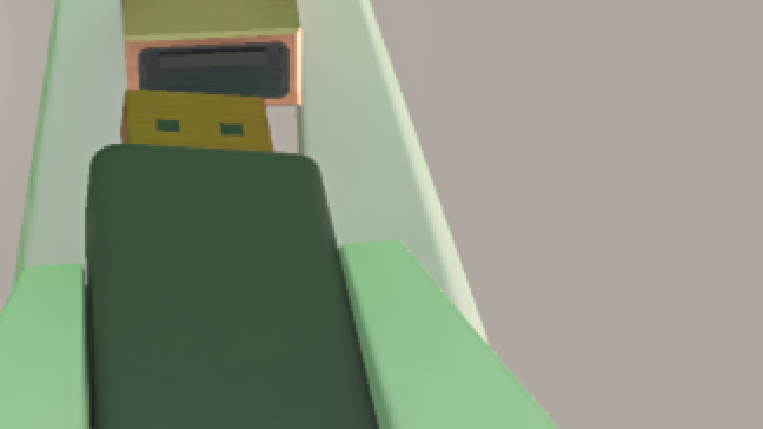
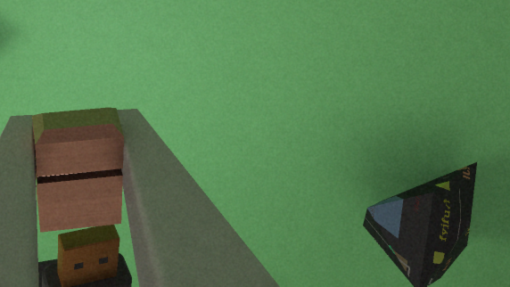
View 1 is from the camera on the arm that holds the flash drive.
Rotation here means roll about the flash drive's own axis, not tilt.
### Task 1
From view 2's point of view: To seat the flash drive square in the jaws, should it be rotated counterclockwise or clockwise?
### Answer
Clockwise
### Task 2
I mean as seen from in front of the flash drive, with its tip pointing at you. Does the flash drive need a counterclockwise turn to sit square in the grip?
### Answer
No
